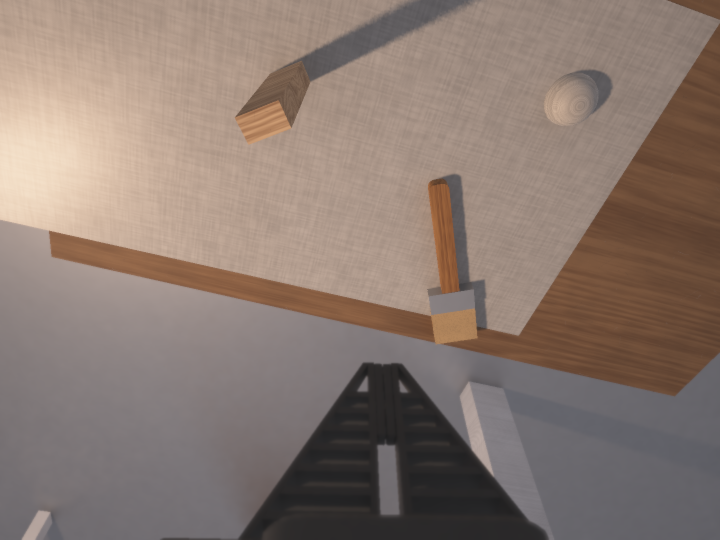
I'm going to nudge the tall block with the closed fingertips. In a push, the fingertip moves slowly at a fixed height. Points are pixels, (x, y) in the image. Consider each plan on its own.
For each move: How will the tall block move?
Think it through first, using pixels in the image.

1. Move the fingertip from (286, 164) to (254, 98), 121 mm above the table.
Center of mass: (279, 96)
The push is 121 mm up, and the edge of the base is 9 mm past the center of mass.
Tipping takes table friction over about 0.1, and most tables have more.
Answer: It starts to tip over.

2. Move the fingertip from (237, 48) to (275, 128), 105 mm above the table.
Center of mass: (279, 96)
The push is 105 mm up, and the edge of the base is 9 mm past the center of mass.
Tipping takes table friction over about 0.1, and most tables have more.
Answer: It starts to tip over.
